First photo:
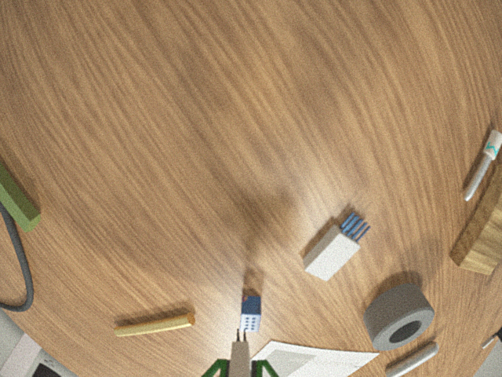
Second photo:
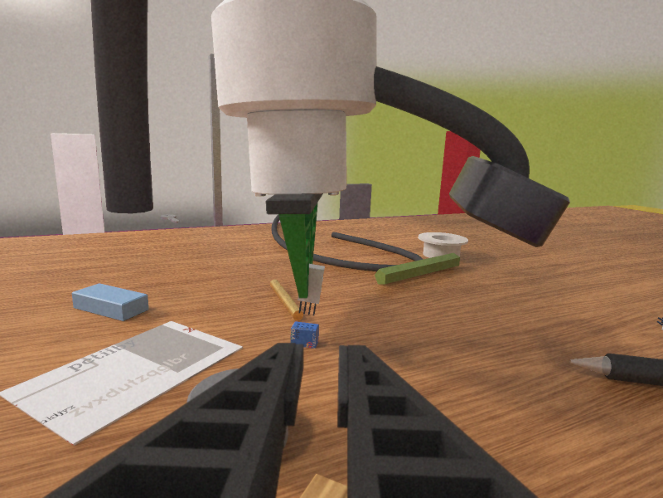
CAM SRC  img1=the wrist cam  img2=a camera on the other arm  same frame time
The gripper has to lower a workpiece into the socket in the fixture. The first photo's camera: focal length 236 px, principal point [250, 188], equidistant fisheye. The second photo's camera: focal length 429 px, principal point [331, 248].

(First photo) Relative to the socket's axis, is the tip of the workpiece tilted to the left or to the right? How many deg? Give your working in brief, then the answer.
Tip at [242, 334]
10 mm back along its center line: [241, 354]
If it were straight, that would be at [240, 355]
The difference has a component of 0.5 px to the right
At about 2.73 px/mm, that's 0.5 / 2.73 = 0.2 mm
Its rear end leans asin(0.2 / 10) = 1° that way, so its tip points to the left
So: 1 deg left

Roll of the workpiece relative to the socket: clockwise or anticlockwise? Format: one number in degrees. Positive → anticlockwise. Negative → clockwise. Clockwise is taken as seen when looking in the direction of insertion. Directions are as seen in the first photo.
7

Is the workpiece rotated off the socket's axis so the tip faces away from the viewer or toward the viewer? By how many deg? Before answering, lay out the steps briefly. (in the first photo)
If it were straight, the workpiece would be seen about 58° from end-on
It's seen about 51° from end-on
Its rear end leans 58 - 51 = 7° toward the viewer, so its tip points away from the viewer
So: 7 deg away

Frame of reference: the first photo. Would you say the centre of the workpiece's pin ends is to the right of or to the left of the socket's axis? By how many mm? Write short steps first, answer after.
Tip at [242, 334], socket at [250, 323]
Gap along the axis ≈ 5.8 mm
Pushed straight in, it lands at [242, 323]
Its miss has a component of 7.3 px to the left
Scale that way ≈ 2.43 px/mm
Offset = 7.3 / 2.43 = 3.0 mm
So: 3.0 mm left

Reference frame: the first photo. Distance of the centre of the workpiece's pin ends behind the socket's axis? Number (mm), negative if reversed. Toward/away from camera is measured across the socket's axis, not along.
-0.1

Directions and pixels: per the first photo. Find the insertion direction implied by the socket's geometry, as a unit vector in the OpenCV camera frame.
[0.02, -0.38, 0.93]

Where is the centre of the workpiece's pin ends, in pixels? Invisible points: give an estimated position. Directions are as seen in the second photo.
[306, 313]

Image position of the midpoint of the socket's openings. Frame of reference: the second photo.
[305, 325]

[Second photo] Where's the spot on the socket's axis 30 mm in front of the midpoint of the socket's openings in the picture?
[306, 271]

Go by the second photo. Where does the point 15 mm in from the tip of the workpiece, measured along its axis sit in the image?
[310, 287]

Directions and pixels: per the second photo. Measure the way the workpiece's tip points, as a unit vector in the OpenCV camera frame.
[-0.15, 0.95, 0.28]

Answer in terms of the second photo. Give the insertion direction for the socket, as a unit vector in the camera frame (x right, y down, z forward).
[-0.04, 0.97, 0.25]

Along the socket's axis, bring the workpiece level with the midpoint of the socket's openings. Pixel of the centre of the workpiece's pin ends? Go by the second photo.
[306, 323]
